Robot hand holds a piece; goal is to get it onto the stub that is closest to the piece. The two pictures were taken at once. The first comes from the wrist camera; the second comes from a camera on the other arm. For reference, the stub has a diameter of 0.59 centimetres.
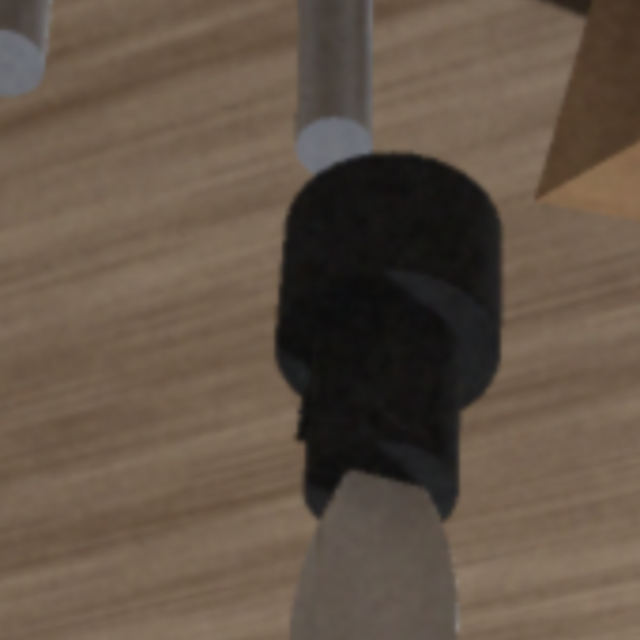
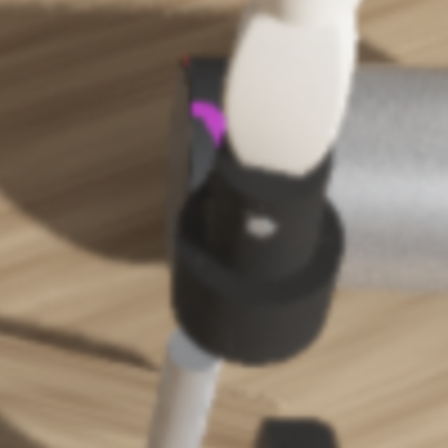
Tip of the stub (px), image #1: (334, 148)
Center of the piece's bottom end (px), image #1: (393, 234)
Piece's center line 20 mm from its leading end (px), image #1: (383, 441)
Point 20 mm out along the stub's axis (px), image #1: (334, 343)
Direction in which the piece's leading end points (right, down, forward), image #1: [0.05, -0.85, 0.52]
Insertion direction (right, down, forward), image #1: [0.00, -0.85, 0.52]
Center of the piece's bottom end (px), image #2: (249, 299)
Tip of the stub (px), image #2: (195, 347)
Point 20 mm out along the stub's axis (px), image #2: (220, 240)
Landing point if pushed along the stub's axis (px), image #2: (236, 345)
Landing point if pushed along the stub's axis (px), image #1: (391, 148)
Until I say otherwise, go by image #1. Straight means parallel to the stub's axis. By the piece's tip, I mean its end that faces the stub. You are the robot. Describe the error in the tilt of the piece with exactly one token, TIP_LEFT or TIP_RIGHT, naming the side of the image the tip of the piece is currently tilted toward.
TIP_RIGHT
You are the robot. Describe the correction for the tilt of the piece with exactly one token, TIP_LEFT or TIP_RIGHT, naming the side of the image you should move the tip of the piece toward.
TIP_LEFT
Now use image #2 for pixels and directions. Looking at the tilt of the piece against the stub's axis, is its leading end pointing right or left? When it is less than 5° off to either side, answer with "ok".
ok
